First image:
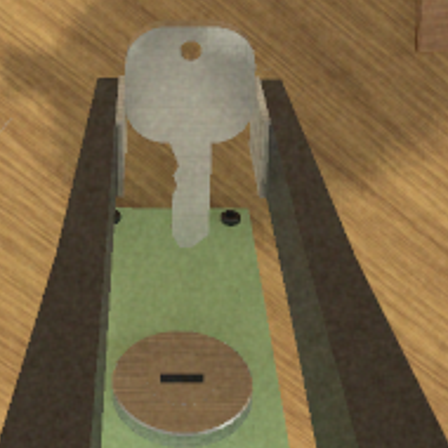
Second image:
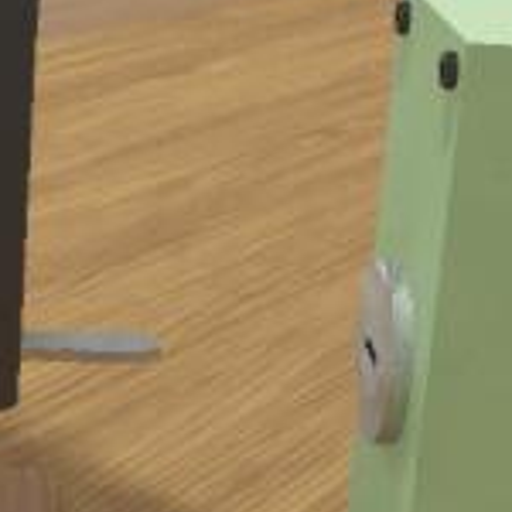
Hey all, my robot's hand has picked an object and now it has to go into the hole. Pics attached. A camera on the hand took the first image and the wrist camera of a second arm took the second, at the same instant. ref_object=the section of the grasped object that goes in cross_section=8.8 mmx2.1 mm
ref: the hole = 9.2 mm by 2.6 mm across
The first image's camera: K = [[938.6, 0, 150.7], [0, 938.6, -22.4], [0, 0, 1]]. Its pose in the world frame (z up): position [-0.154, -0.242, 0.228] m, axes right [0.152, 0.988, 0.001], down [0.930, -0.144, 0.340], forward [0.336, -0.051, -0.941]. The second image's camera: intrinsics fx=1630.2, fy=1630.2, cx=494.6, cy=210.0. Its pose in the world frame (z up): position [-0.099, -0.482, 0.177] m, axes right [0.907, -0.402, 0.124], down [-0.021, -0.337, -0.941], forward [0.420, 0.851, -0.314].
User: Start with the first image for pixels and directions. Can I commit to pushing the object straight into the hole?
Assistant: Yes. It's lined up and straight, so slide it straight in.
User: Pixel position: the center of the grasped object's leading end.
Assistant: [185, 243]
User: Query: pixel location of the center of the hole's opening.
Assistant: [182, 378]
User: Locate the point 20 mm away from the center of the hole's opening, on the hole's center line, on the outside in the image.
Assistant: [184, 300]
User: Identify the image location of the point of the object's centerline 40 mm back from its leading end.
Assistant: [190, 61]
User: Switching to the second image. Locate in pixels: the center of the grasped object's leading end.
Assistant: [159, 349]
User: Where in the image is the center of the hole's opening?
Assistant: [371, 351]
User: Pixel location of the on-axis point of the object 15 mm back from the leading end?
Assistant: [60, 349]
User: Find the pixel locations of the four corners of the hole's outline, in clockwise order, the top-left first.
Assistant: [367, 332], [377, 355], [376, 370], [365, 346]
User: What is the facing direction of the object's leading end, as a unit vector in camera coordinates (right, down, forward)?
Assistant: [0.96, 0.03, 0.28]
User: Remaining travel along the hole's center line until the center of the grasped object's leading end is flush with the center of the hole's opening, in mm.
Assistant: 33.7 mm
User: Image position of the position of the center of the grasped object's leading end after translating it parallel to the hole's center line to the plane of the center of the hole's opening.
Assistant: [371, 352]
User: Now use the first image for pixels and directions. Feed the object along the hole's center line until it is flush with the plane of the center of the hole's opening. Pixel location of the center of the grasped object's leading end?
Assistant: [182, 377]
